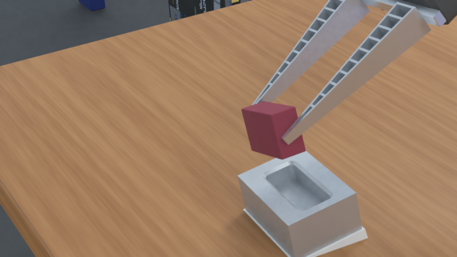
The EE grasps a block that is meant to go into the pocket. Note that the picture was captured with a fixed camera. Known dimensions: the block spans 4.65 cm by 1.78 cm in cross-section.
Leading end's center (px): [278, 151]
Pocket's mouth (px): [296, 184]
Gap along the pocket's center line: 31.1 mm
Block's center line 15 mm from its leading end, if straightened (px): [274, 131]
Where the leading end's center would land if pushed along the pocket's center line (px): [286, 189]
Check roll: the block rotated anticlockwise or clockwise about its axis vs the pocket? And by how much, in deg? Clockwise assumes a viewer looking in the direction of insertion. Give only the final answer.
Anticlockwise, 1°
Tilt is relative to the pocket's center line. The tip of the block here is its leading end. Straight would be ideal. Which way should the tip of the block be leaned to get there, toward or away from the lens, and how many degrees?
Away from the lens, 19°
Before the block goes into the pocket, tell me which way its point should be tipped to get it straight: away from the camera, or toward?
Away
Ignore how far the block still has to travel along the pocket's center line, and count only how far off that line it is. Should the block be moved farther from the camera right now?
Yes
